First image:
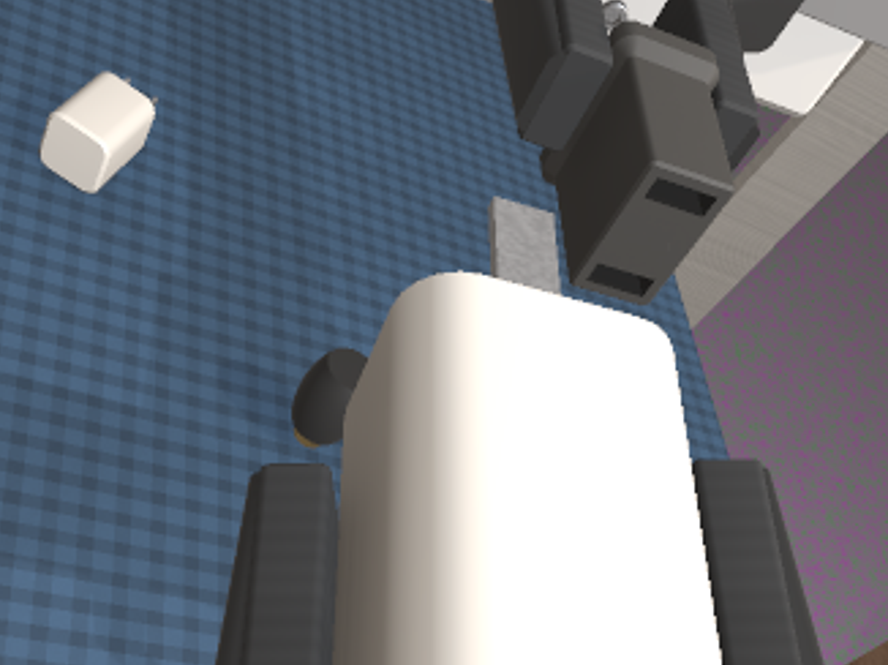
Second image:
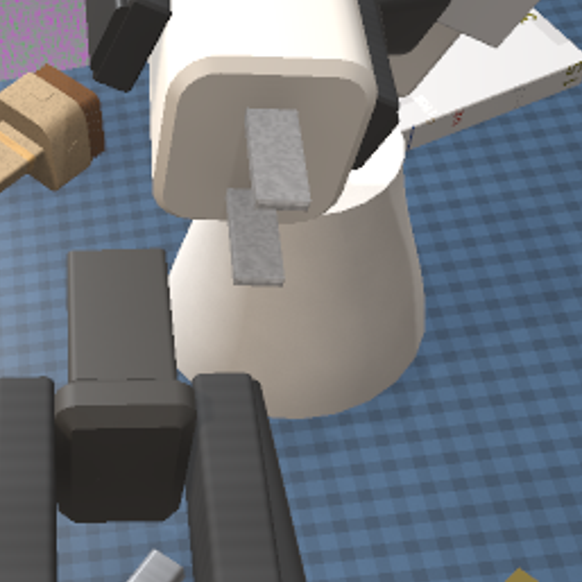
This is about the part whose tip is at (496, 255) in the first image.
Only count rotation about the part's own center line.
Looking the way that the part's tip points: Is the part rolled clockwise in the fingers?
Yes
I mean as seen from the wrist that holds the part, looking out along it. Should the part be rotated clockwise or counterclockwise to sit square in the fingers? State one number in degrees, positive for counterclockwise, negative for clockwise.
+20
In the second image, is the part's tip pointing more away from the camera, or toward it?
Toward
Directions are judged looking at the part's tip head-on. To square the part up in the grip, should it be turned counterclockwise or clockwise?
Clockwise
